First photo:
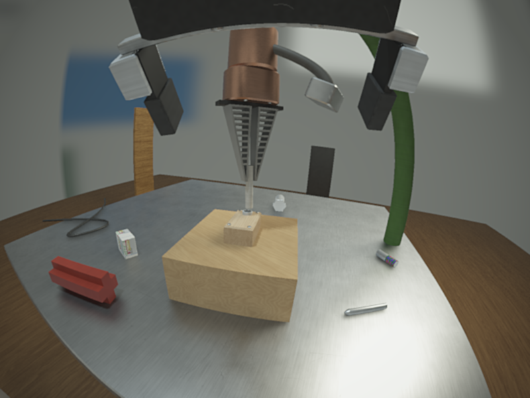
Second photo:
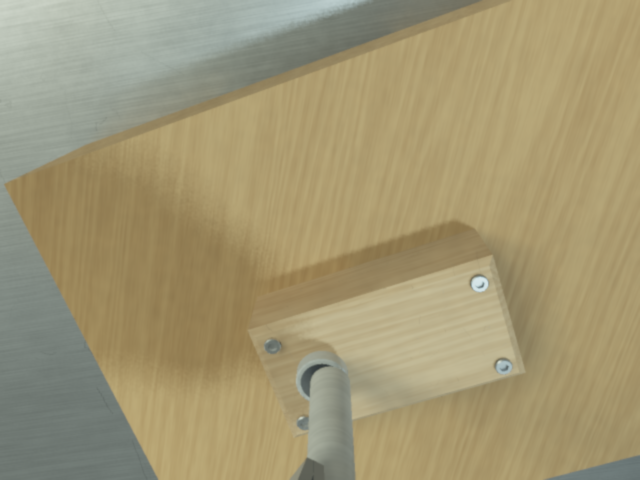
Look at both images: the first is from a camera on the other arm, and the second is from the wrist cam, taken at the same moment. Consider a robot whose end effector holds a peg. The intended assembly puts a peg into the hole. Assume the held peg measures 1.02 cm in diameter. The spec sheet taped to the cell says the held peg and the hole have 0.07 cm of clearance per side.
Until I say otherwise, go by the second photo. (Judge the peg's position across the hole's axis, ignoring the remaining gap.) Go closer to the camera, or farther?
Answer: Farther.

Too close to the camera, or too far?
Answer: Too close.

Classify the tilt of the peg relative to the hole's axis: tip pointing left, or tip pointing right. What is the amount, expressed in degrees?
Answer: 1° left

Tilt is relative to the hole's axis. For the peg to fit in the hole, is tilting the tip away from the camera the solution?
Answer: Yes
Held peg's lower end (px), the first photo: (249, 207)
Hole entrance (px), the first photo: (247, 211)
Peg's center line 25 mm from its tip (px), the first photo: (249, 190)
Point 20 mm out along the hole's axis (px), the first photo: (248, 197)
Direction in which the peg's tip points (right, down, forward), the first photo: [-0.03, 0.96, 0.29]
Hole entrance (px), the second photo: (322, 382)
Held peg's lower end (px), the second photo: (330, 383)
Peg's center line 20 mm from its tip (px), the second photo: (330, 434)
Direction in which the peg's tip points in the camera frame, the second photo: [0.01, -0.36, 0.93]
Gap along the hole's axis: 6.3 mm
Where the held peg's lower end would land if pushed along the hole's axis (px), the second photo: (330, 370)
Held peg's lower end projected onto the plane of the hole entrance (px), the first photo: (248, 211)

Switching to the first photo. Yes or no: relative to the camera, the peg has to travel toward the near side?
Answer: No

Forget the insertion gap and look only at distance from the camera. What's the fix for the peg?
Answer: Move it away from the camera.

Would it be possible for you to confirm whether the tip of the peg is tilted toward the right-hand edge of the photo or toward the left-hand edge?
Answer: It is tilted toward the right-hand edge.

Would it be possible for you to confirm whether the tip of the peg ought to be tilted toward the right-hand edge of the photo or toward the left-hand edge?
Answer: It ought to be tilted toward the left-hand edge.
